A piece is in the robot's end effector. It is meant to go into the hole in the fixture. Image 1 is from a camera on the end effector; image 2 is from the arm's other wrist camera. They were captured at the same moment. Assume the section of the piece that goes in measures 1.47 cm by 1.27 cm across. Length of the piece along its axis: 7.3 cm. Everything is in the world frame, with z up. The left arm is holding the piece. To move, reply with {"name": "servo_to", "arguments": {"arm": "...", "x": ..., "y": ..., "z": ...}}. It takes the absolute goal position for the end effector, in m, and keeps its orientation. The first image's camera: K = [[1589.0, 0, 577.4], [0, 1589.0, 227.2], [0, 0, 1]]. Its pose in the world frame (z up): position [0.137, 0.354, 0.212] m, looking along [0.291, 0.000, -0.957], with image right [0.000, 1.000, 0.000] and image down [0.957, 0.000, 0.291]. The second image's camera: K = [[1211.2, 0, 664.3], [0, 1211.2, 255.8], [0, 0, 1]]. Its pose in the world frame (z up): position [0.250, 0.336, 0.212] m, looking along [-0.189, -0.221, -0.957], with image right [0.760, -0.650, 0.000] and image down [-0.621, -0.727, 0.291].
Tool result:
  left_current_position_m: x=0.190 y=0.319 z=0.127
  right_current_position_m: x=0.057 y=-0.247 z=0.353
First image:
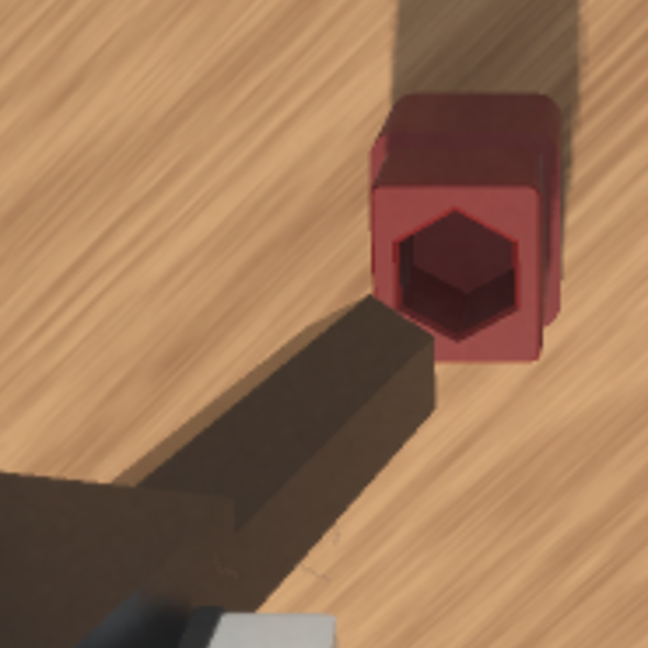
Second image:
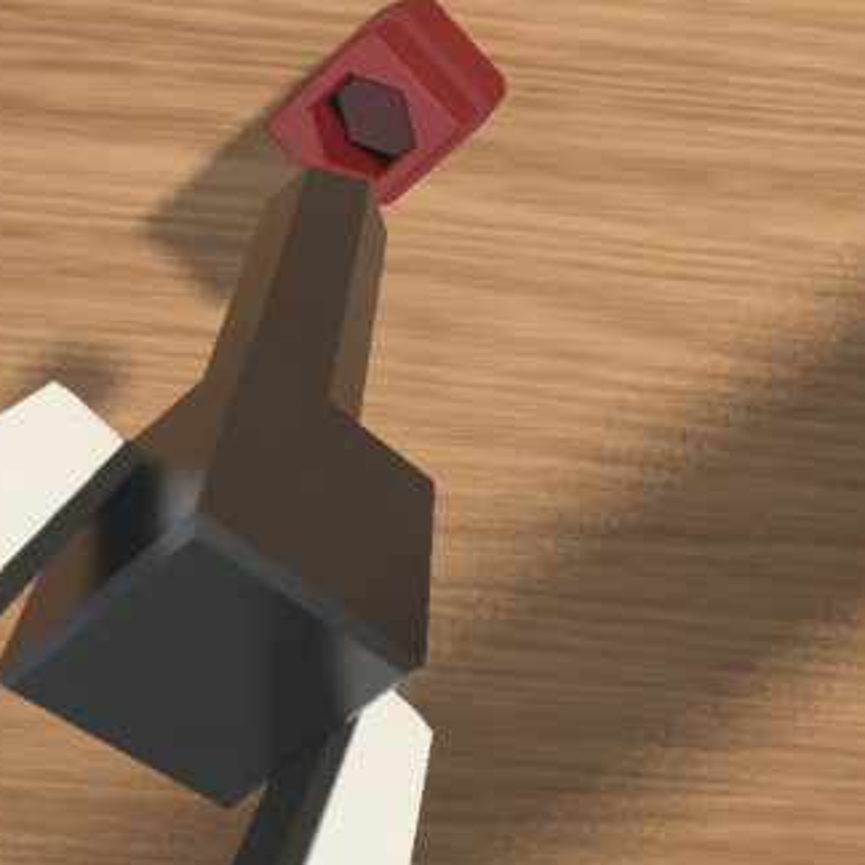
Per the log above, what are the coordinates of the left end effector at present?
x=0.190 y=0.319 z=0.127
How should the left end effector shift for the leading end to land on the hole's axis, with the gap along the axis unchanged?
{"name": "servo_to", "arguments": {"arm": "left", "x": 0.191, "y": 0.325, "z": 0.127}}
